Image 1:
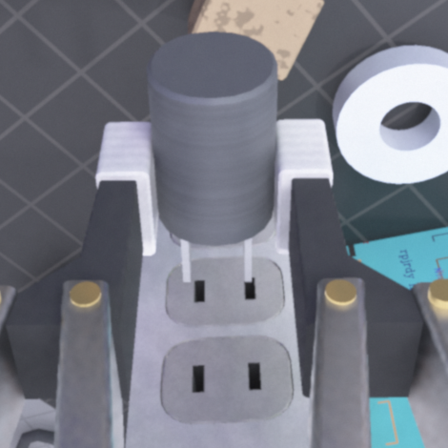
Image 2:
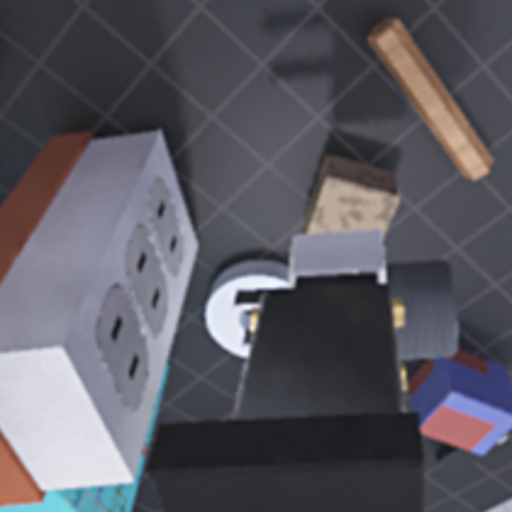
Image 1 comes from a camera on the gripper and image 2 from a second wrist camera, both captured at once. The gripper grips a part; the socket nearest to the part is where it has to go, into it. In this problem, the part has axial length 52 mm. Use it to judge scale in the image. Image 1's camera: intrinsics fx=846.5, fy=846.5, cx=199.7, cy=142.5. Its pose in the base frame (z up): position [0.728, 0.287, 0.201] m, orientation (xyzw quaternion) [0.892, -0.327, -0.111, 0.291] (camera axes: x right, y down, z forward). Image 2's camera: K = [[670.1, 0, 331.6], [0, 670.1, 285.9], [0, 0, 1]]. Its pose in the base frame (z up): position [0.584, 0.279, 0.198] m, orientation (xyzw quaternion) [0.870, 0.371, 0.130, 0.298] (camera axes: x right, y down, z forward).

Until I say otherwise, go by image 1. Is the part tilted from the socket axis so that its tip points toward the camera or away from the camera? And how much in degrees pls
1° away
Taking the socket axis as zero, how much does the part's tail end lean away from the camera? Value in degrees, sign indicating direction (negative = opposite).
-1
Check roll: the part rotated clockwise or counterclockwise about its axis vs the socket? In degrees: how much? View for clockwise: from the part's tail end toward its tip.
1° clockwise
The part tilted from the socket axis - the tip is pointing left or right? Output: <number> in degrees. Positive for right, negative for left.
-3
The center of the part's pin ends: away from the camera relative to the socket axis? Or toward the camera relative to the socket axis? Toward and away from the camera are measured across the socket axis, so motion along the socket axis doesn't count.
Away
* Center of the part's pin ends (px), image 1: [217, 272]
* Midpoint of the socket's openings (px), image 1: [226, 377]
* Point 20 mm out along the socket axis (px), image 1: [220, 316]
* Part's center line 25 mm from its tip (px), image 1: [215, 181]
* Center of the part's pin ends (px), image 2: [238, 320]
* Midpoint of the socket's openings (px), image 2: [125, 347]
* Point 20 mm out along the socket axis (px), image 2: [205, 339]
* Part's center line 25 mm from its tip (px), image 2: [339, 314]
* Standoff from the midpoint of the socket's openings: 2.75 cm
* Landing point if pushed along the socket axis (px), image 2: [130, 332]
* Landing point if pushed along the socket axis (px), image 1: [225, 357]
